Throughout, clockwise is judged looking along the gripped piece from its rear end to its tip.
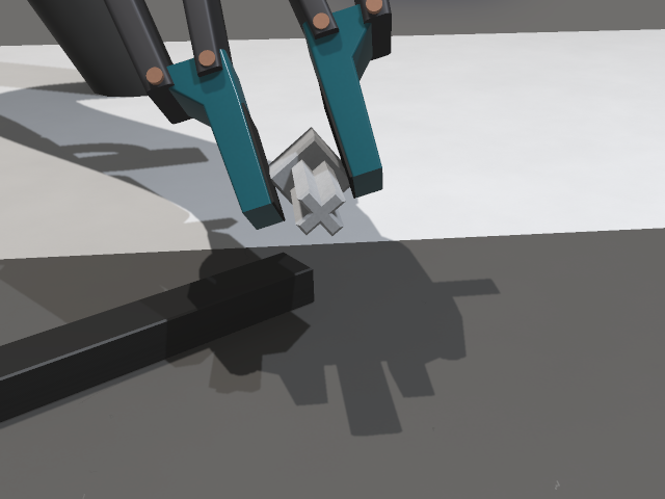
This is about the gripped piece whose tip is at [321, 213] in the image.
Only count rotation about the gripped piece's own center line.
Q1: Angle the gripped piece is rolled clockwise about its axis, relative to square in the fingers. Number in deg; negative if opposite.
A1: 23.9

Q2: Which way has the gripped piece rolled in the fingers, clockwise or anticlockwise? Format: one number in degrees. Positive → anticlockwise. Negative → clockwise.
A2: -23.9
